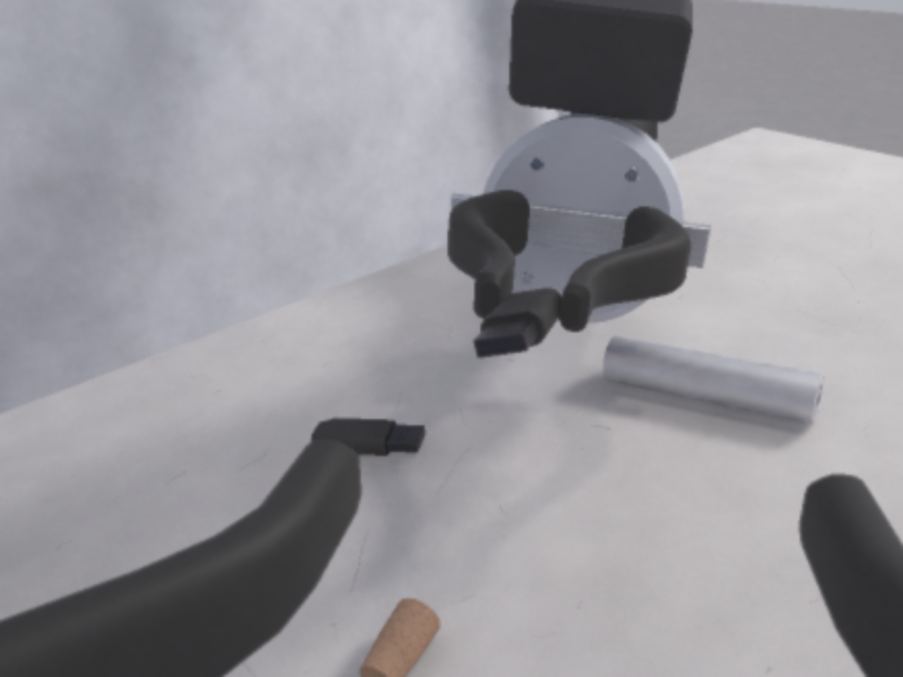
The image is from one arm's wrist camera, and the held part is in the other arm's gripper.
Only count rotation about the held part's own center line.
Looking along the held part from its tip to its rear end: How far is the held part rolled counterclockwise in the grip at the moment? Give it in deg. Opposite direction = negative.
17.5

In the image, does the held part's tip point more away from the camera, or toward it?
toward

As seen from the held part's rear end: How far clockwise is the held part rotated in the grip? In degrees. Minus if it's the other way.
17.5
